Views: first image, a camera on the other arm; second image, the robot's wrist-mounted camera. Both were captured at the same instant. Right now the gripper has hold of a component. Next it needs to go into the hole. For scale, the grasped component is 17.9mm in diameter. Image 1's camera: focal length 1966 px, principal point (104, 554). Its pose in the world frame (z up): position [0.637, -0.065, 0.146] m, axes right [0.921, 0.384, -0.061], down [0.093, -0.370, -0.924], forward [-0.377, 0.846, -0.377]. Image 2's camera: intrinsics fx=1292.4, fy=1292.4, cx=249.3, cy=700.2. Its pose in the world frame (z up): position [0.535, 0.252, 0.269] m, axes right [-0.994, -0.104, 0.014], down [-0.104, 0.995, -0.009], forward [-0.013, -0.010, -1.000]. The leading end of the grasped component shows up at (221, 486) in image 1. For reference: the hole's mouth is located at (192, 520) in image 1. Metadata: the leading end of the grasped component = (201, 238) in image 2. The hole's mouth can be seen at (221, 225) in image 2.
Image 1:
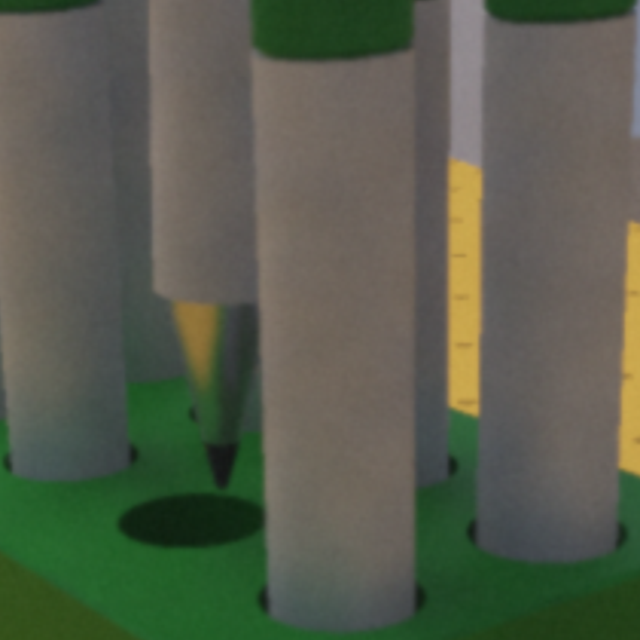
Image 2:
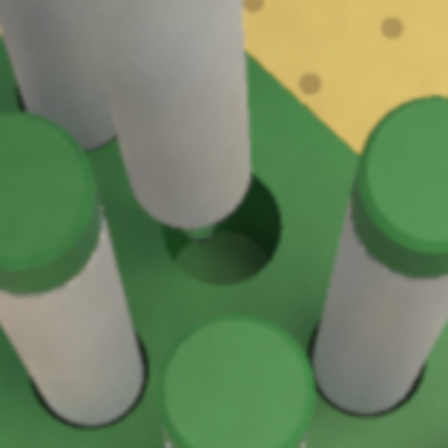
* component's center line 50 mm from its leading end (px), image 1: (220, 119)
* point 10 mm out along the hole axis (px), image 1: (189, 450)
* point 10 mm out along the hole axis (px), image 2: (221, 202)
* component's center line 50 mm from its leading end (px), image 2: (177, 95)
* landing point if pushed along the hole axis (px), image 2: (201, 246)
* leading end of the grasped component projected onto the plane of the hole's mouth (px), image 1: (222, 511)

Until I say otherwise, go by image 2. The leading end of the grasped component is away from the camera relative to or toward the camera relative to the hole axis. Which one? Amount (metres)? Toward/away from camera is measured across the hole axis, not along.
toward, 0.0035 m

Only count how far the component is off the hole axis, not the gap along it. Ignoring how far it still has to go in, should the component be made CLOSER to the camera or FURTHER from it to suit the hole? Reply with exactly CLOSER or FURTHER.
FURTHER

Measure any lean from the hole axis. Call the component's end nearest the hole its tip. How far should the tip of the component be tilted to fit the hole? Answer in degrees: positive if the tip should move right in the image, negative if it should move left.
-2°

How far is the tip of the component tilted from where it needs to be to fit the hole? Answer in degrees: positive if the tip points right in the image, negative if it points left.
+2°
